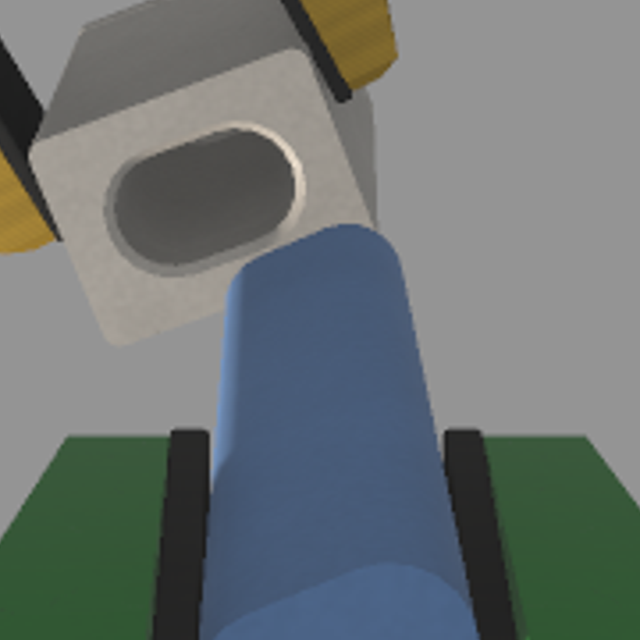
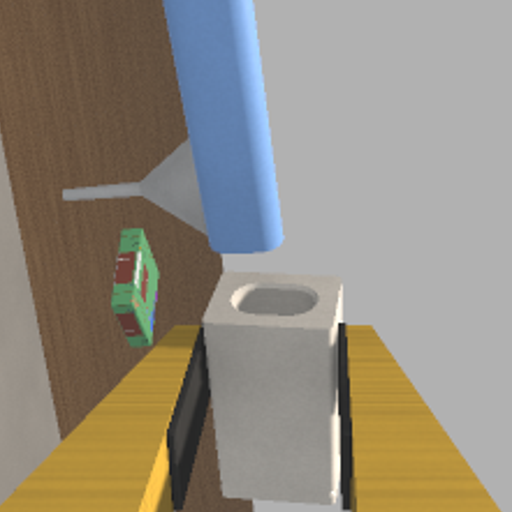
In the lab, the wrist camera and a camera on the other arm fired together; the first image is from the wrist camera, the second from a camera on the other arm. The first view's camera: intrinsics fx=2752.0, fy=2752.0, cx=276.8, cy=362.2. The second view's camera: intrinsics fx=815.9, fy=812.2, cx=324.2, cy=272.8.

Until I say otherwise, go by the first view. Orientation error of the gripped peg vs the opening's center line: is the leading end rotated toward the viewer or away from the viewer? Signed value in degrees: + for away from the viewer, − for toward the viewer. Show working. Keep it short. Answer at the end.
If it were straight, the gripped peg would be seen about 18° from end-on
It's seen about 13° from end-on
Its back end leans 18 - 13 = 5° toward the viewer, so its leading end points away from the viewer
So: 5

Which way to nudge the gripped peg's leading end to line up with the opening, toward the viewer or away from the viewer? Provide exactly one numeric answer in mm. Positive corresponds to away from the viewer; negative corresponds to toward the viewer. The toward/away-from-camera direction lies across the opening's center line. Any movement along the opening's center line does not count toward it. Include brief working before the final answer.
The first view: leading end at (314, 293), opening at (204, 200)
The second view: leading end at (246, 240), opening at (274, 298)
Let g be the gap along the axis, d the offset away from the first view's camera, and s the offset to the right in the first view
s ≈ 9.4 mm
In the first view it looks 5.6 mm out along the axis: 0.28 g + 0.96 d - 0.07 s = 5.6
In the second view it looks 11.5 mm out along the axis: 0.84 g + 0.42 d + 0.33 s = 11.5
Solving: g = 7.9 mm, d = 4.2 mm
So: -4.2

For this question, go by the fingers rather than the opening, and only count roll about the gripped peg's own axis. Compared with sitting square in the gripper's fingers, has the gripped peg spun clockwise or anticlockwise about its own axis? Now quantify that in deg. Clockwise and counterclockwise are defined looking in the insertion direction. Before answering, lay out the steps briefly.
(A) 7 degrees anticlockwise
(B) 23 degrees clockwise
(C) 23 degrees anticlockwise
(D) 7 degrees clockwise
Across its leading end, its midline runs from (231, 327) to (397, 257)
Square in the fingers, that would run from (224, 293) to (404, 293)
So it's rolled about 23° anticlockwise
So: C

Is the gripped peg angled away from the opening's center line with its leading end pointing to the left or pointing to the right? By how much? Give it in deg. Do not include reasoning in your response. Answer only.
left, 1 degree

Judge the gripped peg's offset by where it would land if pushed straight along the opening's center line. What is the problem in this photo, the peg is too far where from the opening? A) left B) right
B

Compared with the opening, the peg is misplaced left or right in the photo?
Right

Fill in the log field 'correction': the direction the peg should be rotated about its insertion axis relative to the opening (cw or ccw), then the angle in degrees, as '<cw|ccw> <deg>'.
cw 2

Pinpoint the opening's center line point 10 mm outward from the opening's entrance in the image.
(197, 236)

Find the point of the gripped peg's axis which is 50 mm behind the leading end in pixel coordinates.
(325, 476)

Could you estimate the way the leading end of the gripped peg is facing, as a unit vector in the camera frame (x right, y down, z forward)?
[0.00, -0.25, 0.97]

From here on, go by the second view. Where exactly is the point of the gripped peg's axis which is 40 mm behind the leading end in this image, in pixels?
(213, 36)

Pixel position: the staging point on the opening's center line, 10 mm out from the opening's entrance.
(272, 252)

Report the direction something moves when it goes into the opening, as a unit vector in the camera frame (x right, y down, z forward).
[0.02, 0.86, 0.51]

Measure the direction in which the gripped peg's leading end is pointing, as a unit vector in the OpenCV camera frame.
[0.08, 0.82, 0.57]

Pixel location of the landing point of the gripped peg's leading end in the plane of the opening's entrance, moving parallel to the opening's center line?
(249, 275)

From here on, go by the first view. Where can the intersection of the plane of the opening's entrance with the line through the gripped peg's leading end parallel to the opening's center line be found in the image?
(315, 263)

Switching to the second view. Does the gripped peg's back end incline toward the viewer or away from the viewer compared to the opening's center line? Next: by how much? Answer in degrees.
toward, 4 degrees

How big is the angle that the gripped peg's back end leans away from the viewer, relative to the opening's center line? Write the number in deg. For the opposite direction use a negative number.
-4
